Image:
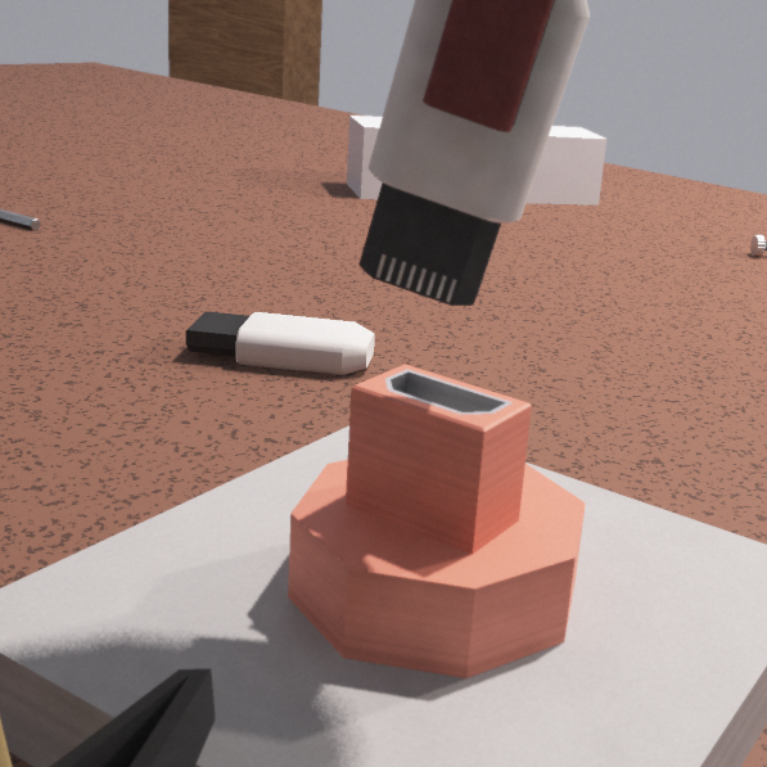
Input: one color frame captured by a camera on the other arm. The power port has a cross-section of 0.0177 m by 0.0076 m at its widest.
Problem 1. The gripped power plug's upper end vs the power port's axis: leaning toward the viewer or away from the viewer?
Toward
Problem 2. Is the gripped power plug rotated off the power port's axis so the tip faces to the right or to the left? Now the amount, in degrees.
Left, 12°
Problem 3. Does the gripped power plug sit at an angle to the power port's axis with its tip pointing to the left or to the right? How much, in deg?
Left, 12°
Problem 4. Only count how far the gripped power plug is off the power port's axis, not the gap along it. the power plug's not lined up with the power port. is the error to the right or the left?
to the left
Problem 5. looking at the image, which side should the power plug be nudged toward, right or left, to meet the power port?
right
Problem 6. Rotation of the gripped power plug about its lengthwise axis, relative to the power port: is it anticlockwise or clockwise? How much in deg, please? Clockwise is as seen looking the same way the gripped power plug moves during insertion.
Anticlockwise, 25°
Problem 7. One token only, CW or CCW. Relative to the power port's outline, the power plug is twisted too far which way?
CCW
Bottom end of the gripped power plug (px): (416, 284)
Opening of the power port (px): (441, 394)
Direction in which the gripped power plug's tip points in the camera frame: [-0.32, 0.87, 0.37]
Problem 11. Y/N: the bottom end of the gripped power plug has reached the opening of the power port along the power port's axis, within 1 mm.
No
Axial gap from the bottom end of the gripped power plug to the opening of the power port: 16.2 mm
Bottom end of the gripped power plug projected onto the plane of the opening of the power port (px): (409, 390)
